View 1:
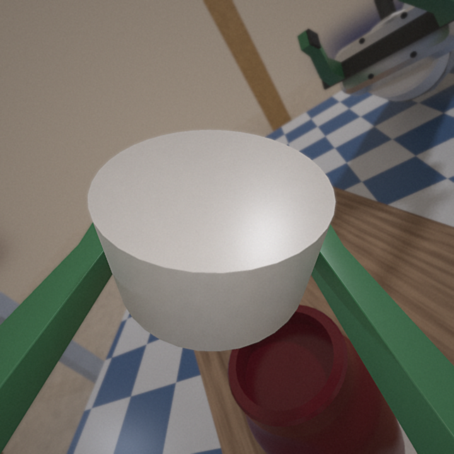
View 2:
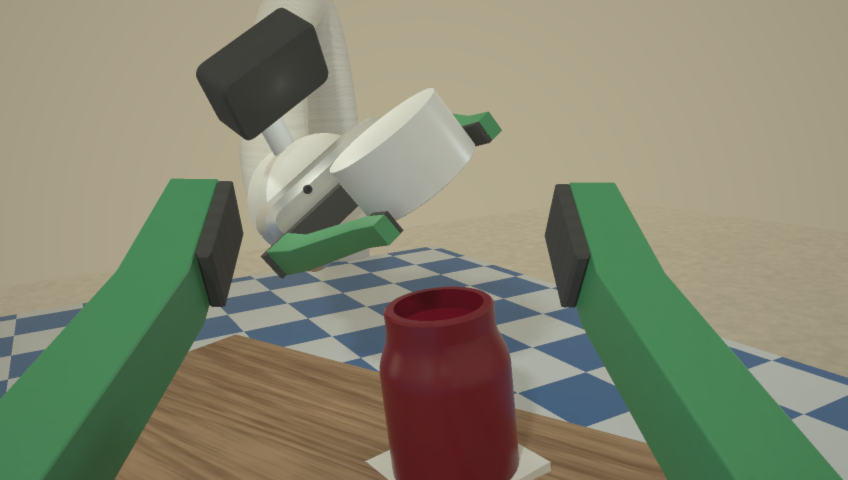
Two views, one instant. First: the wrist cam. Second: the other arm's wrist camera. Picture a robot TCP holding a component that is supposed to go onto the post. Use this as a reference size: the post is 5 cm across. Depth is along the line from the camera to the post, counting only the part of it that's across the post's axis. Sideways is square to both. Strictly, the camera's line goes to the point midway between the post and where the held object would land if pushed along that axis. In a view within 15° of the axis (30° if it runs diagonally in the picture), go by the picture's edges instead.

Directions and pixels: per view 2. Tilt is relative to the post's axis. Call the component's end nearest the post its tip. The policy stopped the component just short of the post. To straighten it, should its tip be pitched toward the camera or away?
Its tip should be pitched toward the camera.
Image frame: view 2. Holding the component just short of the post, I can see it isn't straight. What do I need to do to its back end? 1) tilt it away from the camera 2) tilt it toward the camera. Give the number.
1
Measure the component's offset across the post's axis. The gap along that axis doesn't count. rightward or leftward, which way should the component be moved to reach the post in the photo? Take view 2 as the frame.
rightward
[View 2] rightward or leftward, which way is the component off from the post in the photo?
leftward
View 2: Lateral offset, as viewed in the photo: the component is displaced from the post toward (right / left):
Left
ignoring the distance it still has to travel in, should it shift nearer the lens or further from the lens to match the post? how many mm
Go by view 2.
nearer the lens, 1.0 mm
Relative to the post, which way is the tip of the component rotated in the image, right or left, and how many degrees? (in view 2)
Right, 31 degrees
